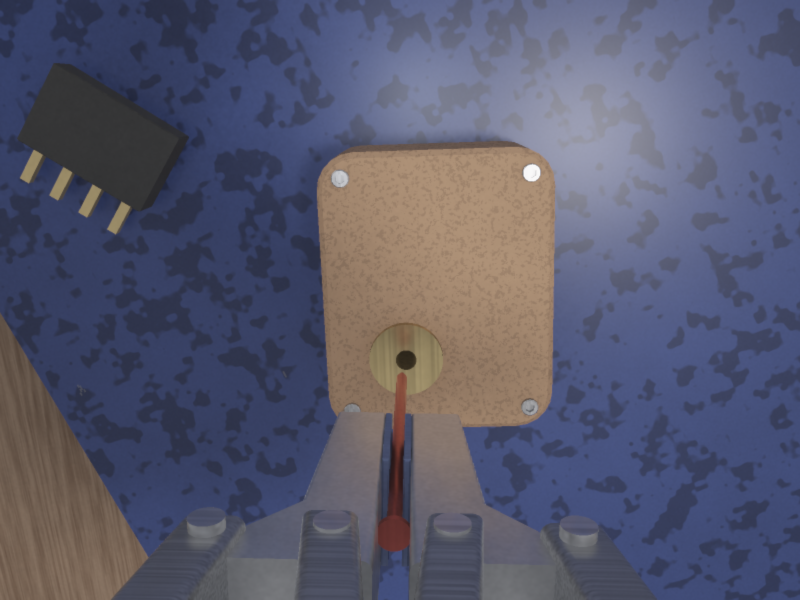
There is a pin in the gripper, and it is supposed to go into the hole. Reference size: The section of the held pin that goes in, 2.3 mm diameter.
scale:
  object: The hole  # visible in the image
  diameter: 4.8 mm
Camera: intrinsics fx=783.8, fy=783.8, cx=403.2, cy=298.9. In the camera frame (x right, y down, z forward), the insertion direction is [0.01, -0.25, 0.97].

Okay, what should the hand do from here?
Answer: It's lined up and straight, so guide it straight in.
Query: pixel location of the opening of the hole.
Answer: [406, 360]
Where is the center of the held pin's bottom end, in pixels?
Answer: [402, 372]
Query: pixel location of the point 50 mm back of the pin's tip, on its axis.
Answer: [396, 479]
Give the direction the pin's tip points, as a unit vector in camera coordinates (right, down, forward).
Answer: [0.02, -0.25, 0.97]
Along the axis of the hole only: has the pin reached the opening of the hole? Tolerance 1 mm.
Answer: no
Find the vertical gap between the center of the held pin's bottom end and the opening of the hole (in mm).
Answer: 8.6 mm
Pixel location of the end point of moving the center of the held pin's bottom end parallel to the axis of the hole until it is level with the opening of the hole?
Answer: [402, 359]
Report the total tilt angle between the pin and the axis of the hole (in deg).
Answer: 0 degrees
